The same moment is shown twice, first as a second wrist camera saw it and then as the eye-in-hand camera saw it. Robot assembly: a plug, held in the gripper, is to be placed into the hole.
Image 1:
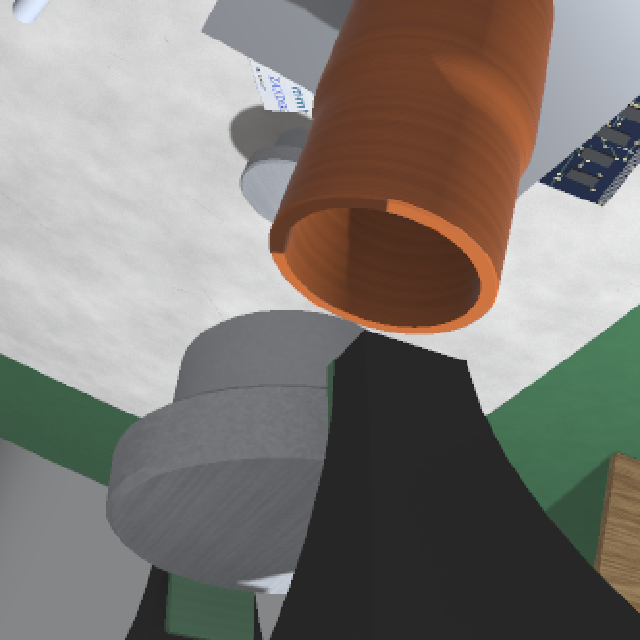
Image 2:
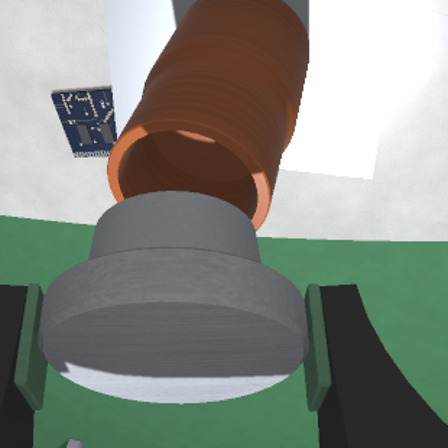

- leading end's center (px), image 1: [289, 375]
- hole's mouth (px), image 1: [380, 272]
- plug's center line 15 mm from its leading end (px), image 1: [287, 464]
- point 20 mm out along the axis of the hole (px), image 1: [350, 372]
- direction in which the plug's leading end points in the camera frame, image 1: [-0.01, -0.65, 0.76]
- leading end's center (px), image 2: [175, 240]
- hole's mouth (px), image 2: [186, 190]
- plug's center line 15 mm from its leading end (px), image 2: [174, 306]
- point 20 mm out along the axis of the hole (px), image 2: [162, 247]
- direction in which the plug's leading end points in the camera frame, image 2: [-0.01, -0.65, 0.76]
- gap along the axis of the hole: 28 mm
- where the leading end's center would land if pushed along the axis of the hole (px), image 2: [207, 157]
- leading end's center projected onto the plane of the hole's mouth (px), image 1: [339, 230]
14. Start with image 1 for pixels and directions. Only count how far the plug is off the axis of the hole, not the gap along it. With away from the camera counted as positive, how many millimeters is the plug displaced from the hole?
-8 mm
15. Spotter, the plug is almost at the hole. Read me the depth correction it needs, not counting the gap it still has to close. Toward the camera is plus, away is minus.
-8 mm
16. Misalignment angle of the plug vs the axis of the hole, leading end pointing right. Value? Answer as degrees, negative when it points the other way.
-15.3
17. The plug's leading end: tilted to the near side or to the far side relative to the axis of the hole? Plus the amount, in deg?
10.0° to the far side
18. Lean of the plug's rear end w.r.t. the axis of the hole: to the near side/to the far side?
near side
